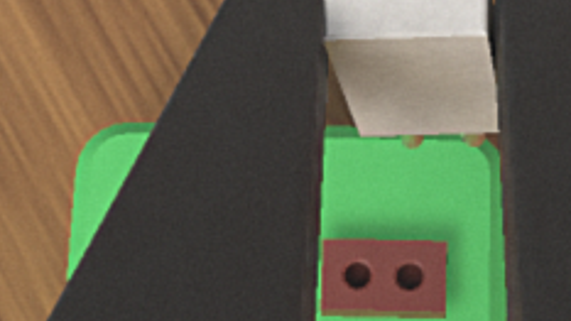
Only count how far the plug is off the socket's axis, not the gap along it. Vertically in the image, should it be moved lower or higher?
Lower

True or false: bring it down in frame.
True

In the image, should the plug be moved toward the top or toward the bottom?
Bottom

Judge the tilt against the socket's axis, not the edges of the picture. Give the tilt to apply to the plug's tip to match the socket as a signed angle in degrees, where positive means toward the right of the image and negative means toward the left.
-5°

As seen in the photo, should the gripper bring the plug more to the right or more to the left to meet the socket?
It should bring it more to the left.
